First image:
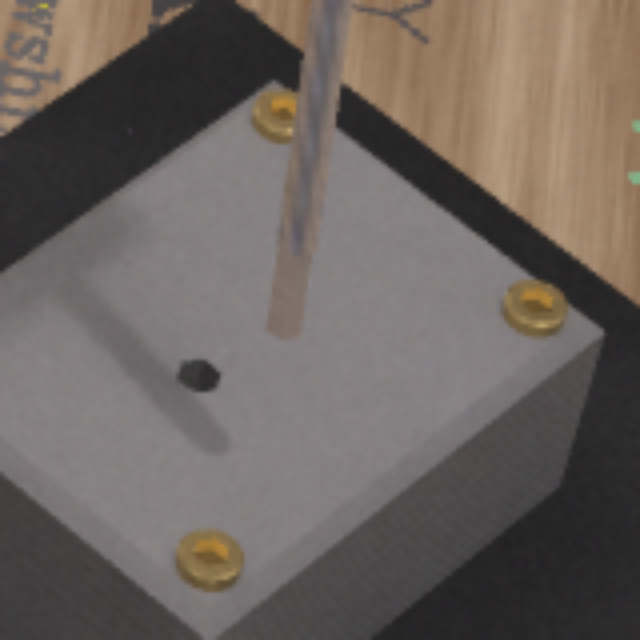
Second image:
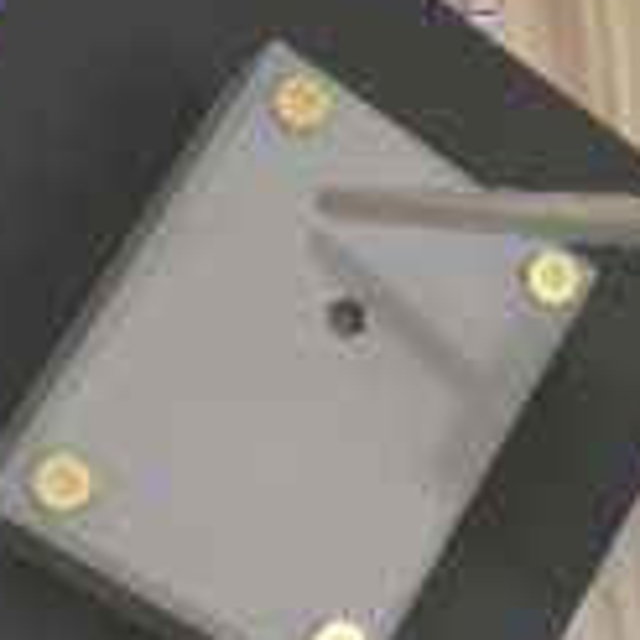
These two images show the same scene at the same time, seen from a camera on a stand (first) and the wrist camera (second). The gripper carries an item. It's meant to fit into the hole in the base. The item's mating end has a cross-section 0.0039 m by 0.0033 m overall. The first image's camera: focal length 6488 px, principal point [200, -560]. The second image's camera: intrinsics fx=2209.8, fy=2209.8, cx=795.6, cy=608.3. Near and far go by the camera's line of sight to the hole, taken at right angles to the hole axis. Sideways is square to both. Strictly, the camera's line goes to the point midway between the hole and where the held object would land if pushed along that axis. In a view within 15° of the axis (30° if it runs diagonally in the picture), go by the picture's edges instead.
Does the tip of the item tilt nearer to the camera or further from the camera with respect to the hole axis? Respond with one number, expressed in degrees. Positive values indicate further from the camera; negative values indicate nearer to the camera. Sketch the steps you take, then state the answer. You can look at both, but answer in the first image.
Tip at [284, 330]
30 mm back along its center line: [322, 67]
If it were straight, that would be at [338, 112]
The difference has a component of 44.8 px further from the camera
At about 7.64 px/mm, that's 44.8 / 7.64 = 5.9 mm
Its tail end leans asin(5.9 / 30) = 11° that way, so its tip points nearer to the camera
Final answer: -11

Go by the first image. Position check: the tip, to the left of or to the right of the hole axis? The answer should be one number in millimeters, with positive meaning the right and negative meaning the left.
7.0

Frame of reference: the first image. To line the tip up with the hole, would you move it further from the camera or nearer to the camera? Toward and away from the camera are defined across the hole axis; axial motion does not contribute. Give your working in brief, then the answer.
The first image: tip at [284, 330], hole at [199, 375]
The second image: tip at [332, 201], hole at [346, 318]
Let g be the gap along the axis, d the offset away from the first image's camera, and s the offset to the right in the first image
s ≈ 7.0 mm
In the first image it looks 6.0 mm out along the axis: 0.68 g + 0.74 d - 0.01 s = 6.0
In the second image it looks -11.2 mm across the axis (down is positive): 0.89 d - 0.45 s = -11.2
Solving: g = 18.8 mm, d = -9.0 mm
Final answer: further

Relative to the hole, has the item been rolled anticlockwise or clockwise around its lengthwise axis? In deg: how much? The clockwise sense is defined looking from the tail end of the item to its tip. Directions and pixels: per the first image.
Hard to tell from this view: somewhere between 6° clockwise and 26° anticlockwise. I'd look again from closer, or from another side.

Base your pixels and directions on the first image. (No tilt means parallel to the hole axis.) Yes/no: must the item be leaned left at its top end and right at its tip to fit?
no

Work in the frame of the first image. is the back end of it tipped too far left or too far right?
left
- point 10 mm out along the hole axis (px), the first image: [215, 306]
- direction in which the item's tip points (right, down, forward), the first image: [-0.11, 0.88, 0.47]
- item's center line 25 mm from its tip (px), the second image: [429, 208]
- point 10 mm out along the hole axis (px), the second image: [374, 306]
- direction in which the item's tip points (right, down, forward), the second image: [-0.53, -0.18, 0.83]
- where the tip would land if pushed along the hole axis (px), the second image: [283, 232]
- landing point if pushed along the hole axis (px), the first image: [252, 460]
